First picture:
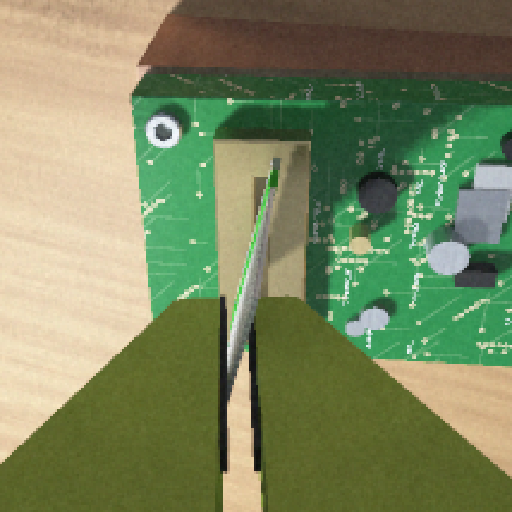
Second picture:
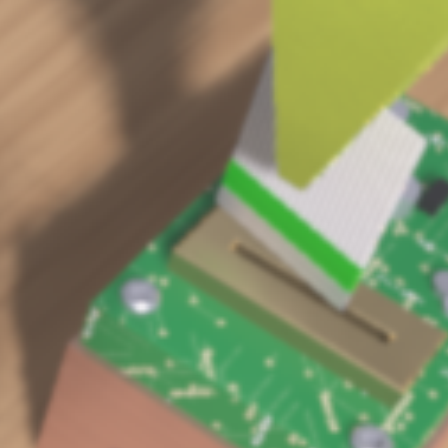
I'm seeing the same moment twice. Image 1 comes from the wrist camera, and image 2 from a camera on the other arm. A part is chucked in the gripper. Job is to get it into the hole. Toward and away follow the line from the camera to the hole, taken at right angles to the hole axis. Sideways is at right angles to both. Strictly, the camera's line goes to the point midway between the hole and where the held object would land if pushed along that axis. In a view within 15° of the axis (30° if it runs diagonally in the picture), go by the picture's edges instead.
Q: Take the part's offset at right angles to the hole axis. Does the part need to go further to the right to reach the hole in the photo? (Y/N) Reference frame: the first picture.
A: Y
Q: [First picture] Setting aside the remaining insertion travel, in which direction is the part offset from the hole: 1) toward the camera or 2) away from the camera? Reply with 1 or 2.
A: 1
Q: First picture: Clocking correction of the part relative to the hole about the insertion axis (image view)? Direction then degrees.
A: CCW 13 deg
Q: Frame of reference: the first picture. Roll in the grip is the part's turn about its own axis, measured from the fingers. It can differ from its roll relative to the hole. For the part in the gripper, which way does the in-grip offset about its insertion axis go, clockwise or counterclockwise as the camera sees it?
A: clockwise
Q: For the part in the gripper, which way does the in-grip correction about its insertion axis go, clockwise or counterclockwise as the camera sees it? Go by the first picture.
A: counterclockwise
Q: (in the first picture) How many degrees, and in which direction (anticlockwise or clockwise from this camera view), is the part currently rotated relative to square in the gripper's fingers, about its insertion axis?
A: 13°, clockwise
